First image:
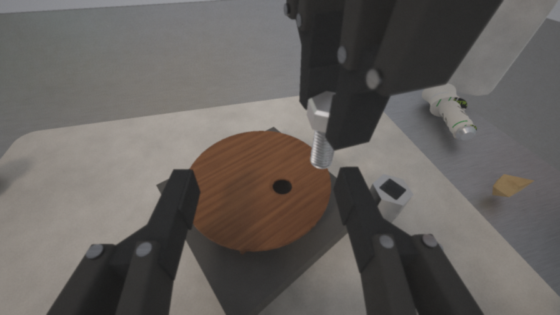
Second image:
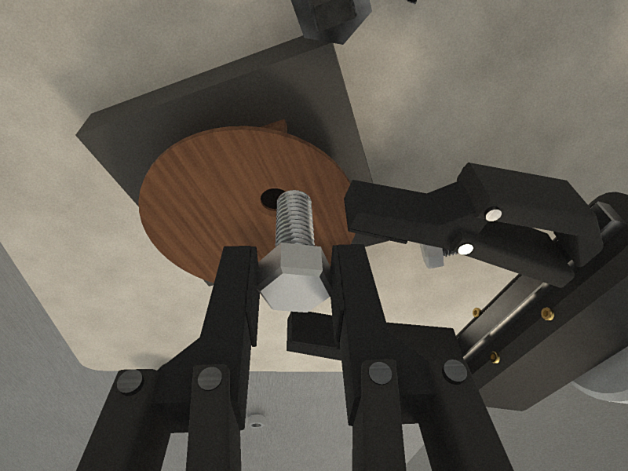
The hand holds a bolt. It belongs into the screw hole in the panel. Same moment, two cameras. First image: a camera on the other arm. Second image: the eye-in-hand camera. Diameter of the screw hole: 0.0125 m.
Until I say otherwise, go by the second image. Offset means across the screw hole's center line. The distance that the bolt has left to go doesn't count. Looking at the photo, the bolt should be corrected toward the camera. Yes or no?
No
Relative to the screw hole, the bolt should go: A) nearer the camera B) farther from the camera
B
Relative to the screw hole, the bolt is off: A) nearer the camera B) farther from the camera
A
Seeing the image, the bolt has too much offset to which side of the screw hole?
The right
